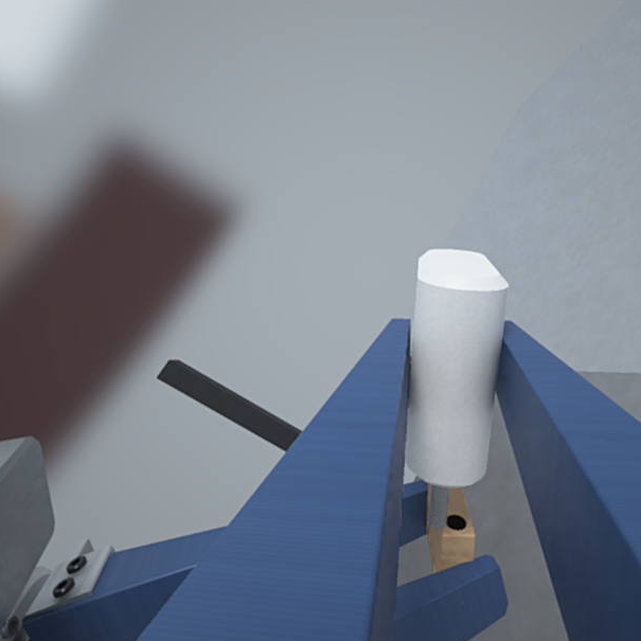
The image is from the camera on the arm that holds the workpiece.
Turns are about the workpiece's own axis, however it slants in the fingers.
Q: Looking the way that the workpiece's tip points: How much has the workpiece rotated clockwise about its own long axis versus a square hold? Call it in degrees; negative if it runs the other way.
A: 0
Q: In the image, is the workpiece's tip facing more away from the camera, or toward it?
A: Away
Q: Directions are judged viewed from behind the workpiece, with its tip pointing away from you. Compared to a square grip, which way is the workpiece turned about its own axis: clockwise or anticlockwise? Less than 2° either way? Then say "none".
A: none
